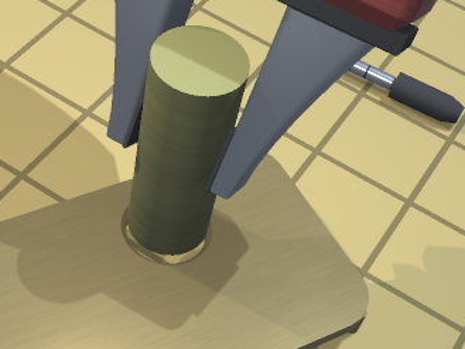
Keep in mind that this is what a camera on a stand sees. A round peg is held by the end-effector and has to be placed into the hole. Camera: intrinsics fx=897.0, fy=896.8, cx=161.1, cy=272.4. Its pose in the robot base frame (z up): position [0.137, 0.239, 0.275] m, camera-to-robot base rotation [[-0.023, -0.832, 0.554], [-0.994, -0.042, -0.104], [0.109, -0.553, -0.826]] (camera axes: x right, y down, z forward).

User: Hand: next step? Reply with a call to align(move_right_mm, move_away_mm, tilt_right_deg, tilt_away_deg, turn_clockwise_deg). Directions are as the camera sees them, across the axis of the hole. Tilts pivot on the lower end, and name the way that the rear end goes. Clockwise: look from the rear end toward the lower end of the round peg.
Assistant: align(0.0, 0.0, 0, 0, 0)
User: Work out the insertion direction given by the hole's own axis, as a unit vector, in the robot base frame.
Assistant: [0.00, 0.00, -1.00]
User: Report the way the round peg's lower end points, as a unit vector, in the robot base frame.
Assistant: [0.00, 0.00, -1.00]
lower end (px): (167, 222)
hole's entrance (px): (166, 227)
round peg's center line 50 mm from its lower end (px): (186, 126)
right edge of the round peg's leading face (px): (207, 229)
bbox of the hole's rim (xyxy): [126, 195, 206, 260]
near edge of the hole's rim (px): (160, 259)
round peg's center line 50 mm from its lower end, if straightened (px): (186, 126)
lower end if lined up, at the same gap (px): (167, 222)
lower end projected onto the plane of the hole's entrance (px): (166, 227)
